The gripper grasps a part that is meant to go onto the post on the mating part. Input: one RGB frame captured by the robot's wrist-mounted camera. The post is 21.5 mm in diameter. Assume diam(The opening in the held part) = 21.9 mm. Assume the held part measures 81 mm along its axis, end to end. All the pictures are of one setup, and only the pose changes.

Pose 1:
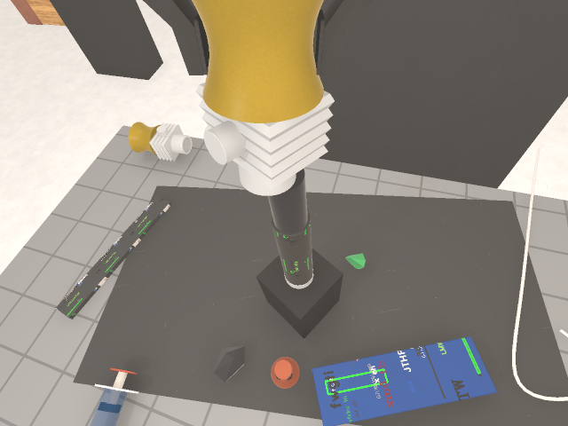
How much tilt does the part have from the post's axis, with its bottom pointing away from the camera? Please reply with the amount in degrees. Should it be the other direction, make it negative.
-7

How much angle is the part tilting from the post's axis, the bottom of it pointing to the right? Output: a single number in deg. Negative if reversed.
-7

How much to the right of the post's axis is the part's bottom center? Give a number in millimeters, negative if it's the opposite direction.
-8.0

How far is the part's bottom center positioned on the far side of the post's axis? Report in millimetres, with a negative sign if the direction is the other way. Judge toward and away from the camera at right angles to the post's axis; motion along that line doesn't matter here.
-5.8
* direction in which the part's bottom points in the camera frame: [0.00, 0.65, 0.76]

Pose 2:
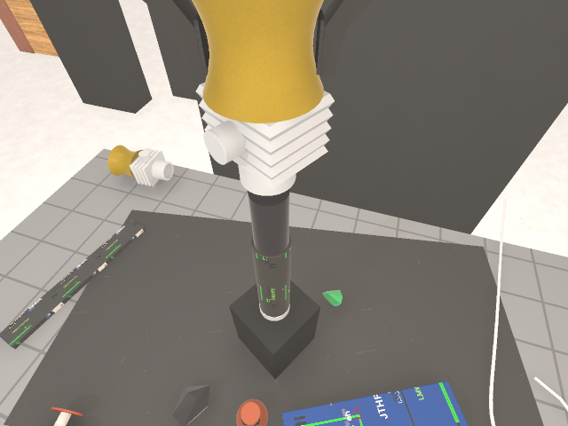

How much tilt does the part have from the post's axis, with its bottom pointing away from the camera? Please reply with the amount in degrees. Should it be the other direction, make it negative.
0

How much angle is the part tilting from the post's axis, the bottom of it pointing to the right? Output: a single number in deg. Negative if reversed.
0

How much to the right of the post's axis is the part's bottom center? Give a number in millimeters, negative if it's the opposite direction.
0.0

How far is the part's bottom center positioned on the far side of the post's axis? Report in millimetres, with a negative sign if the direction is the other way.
0.0
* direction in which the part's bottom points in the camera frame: [0.00, 0.65, 0.76]

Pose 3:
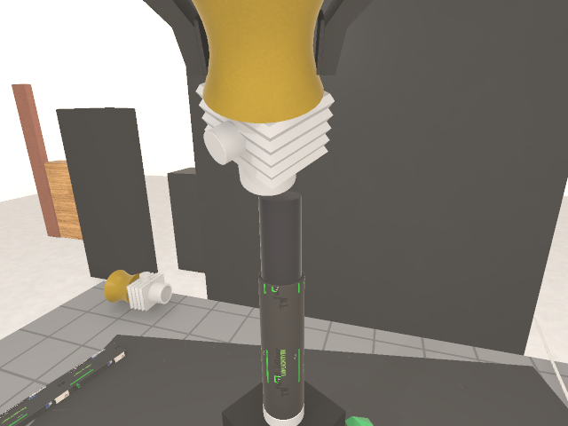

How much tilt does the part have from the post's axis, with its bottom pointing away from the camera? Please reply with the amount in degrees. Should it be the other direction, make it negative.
32

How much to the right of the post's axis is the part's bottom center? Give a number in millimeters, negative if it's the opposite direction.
-5.7

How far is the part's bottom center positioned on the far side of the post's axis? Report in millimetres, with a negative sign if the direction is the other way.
0.2
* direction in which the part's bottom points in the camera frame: [0.00, 0.65, 0.76]

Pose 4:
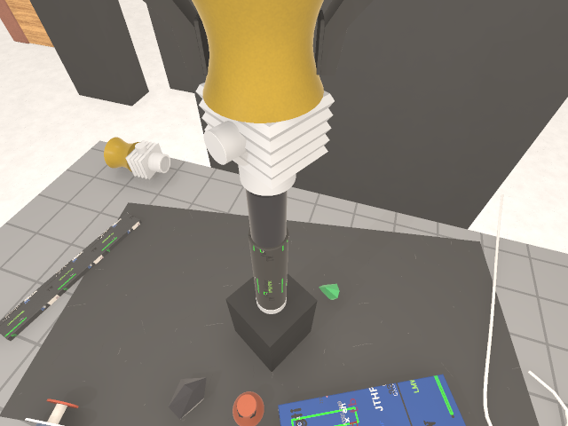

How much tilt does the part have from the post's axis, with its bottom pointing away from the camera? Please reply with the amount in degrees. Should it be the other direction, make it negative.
-1

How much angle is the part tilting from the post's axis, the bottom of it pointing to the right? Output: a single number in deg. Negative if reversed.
1

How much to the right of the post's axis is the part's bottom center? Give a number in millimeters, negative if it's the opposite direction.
1.0

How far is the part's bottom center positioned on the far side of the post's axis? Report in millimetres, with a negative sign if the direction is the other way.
-2.0
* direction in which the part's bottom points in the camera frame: [0.00, 0.65, 0.76]

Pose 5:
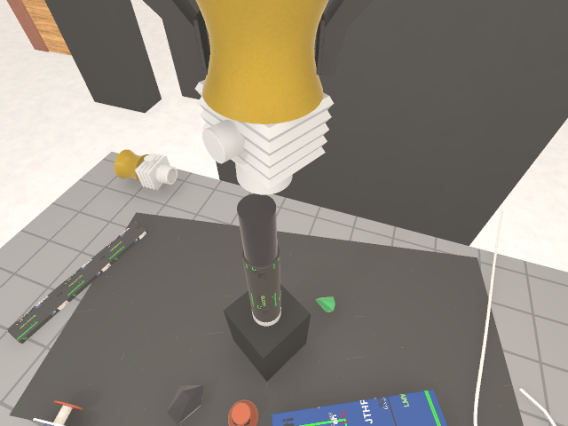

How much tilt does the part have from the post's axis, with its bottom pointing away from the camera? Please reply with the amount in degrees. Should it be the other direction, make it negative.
1

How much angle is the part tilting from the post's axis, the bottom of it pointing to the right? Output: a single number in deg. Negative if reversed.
-2

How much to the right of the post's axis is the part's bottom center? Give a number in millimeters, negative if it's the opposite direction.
5.5

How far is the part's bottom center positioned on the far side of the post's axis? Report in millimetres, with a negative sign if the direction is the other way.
-1.0
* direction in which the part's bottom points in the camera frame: [-0.04, 0.64, 0.77]

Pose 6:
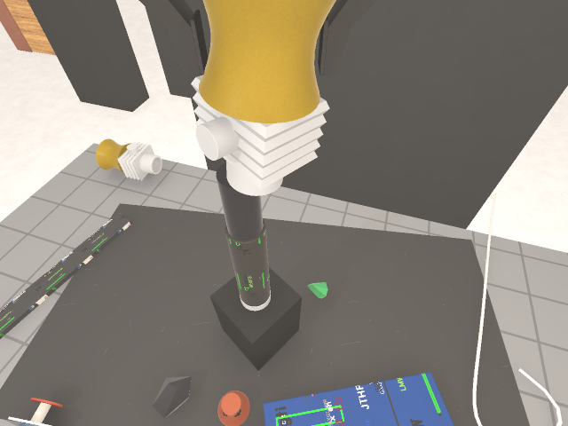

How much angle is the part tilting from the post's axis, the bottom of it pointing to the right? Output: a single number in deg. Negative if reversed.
-7

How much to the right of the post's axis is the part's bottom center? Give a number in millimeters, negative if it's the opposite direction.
8.5

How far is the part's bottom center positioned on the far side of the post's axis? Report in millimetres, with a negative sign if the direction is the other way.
-7.3
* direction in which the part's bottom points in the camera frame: [-0.12, 0.66, 0.75]
